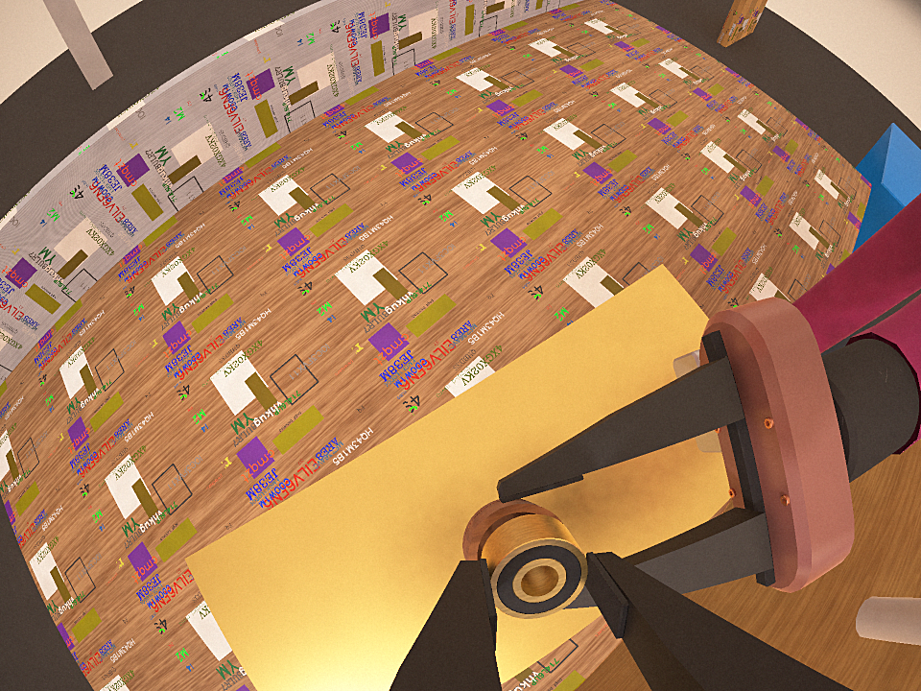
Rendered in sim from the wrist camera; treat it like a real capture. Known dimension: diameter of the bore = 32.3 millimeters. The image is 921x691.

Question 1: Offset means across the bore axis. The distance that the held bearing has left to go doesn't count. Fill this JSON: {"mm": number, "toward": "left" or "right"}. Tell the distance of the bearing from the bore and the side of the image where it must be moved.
{"mm": 1, "toward": "right"}
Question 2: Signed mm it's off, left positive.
1 mm
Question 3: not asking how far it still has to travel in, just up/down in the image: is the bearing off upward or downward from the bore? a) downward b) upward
b
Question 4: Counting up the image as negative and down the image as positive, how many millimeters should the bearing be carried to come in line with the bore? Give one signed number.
+3 mm
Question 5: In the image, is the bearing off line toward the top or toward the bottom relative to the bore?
Toward the top
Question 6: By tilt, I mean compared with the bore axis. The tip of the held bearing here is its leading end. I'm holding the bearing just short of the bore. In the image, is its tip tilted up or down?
Up
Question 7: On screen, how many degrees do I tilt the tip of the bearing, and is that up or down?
20°, down
